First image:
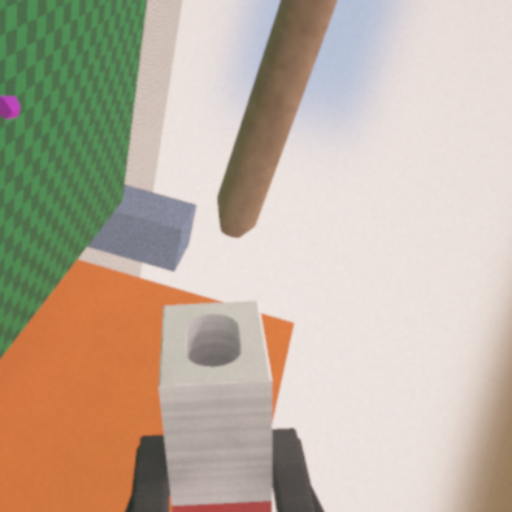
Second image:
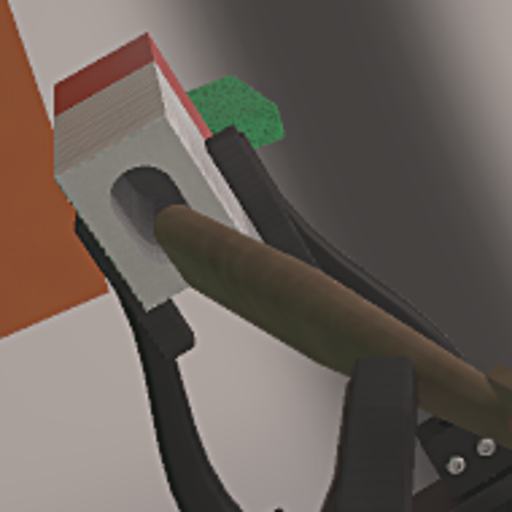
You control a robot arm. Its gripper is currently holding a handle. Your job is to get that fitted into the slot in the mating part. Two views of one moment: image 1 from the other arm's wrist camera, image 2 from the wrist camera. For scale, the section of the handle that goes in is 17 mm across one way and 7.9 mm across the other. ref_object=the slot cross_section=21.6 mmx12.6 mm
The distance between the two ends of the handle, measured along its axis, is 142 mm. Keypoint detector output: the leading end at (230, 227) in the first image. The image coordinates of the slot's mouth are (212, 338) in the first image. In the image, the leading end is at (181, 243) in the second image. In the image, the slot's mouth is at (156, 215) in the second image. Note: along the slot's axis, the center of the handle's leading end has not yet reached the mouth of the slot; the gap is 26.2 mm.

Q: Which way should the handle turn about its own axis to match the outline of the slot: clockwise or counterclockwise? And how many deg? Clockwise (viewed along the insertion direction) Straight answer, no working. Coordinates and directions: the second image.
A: Clockwise, 1 deg

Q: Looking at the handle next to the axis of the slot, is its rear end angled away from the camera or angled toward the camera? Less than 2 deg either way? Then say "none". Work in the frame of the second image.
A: Toward

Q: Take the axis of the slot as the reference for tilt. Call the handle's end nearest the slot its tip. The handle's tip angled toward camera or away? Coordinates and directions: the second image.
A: away

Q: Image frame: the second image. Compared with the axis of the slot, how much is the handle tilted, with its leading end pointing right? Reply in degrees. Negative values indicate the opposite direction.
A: -18

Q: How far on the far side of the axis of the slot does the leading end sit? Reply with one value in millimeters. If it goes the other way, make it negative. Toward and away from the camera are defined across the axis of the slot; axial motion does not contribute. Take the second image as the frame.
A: -5.0

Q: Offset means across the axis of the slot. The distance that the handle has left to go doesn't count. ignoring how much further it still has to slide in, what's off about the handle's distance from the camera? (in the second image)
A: it's too close
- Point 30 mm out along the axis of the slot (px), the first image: (206, 218)
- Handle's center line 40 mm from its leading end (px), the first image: (295, 35)
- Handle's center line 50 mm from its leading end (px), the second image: (309, 312)
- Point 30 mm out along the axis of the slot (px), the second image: (167, 282)
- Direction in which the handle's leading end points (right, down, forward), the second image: [-0.53, -0.13, 0.84]
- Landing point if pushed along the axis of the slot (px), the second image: (170, 188)
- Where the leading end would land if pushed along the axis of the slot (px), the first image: (233, 329)

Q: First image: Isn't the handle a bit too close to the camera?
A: No

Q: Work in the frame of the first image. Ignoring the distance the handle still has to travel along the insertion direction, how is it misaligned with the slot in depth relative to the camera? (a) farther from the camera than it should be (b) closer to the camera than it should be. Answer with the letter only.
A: a
